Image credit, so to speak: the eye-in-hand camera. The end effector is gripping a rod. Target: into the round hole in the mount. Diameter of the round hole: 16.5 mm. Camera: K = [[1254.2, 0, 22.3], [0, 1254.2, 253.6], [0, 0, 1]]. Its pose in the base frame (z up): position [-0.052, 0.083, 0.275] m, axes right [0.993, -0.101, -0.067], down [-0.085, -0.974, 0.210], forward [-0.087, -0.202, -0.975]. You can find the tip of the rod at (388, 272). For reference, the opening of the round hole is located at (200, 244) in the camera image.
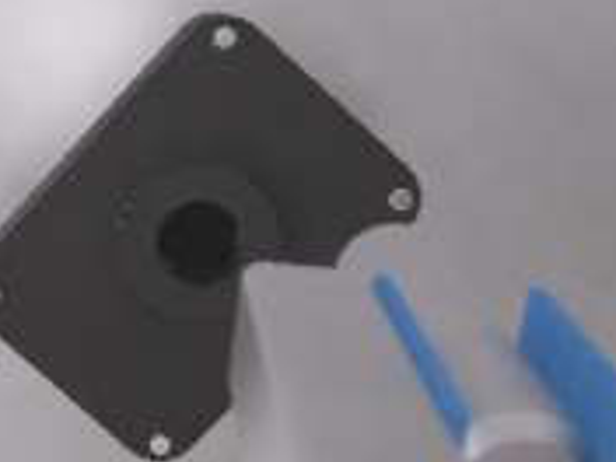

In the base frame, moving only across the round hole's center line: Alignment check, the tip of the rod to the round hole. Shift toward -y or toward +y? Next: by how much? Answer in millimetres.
-y, 12.0 mm

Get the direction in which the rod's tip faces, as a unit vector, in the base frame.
[0.02, 0.11, -0.99]

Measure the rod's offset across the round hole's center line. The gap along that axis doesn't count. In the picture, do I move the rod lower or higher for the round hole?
Move it lower in the picture.

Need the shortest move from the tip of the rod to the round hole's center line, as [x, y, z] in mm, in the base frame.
[-18.5, -12.0, 0.0]

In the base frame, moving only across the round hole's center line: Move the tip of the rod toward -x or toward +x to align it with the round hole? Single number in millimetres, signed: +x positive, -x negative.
-18.5

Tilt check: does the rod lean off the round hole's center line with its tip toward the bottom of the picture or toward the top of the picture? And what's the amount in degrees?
Up, 6 deg

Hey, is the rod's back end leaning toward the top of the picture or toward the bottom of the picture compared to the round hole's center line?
Down

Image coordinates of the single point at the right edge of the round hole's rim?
(243, 245)

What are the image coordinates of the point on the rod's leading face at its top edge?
(391, 233)

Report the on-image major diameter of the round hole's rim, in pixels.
86 px

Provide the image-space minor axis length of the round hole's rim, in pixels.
82 px

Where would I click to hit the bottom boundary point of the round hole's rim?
(199, 285)

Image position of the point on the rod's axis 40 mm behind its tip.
(470, 412)

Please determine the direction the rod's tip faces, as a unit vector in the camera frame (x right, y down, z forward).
[0.08, -0.32, 0.94]

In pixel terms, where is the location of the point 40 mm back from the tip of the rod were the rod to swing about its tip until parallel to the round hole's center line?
(480, 367)

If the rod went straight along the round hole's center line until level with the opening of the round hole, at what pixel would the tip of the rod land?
(293, 174)

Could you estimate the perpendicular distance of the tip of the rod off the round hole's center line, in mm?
22.0 mm
